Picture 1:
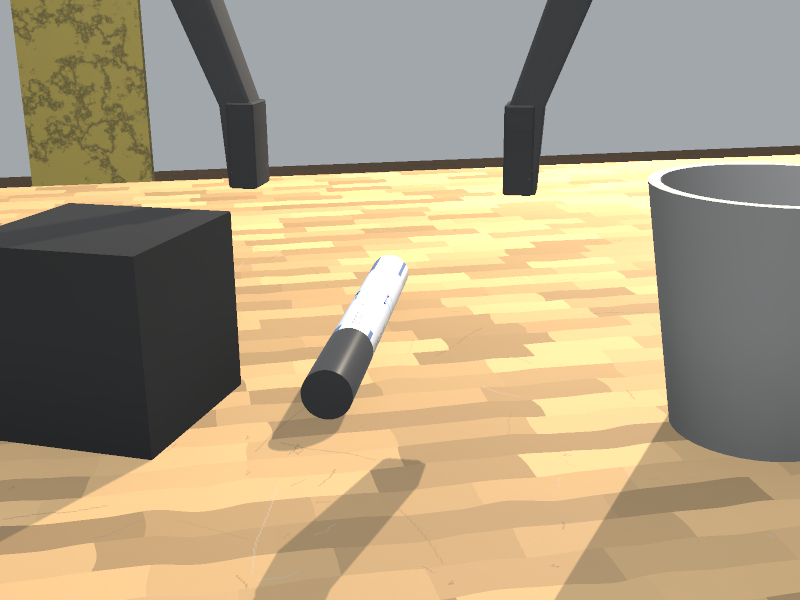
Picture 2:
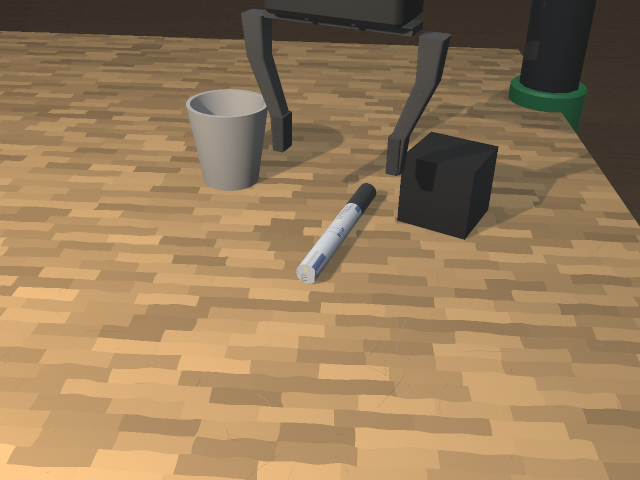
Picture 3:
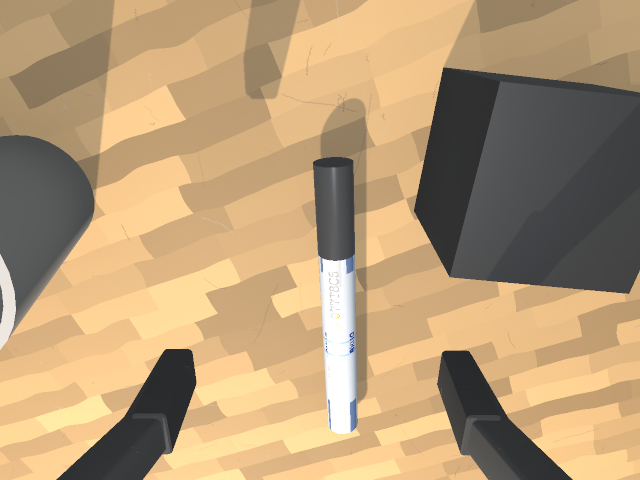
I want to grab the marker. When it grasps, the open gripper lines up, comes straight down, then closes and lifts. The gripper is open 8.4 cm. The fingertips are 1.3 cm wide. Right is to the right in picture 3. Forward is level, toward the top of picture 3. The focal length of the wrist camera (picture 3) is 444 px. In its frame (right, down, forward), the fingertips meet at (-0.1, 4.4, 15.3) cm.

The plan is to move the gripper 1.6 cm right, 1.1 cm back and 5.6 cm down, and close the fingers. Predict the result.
It's held firmly, and lifts cleanly.

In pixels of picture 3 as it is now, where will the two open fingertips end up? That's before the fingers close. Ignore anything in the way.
(263, 305) and (442, 306)

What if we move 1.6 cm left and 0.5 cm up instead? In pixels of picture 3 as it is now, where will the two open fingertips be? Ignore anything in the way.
(141, 376) and (393, 378)

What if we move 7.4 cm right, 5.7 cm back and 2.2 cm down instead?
(391, 434) and (580, 435)
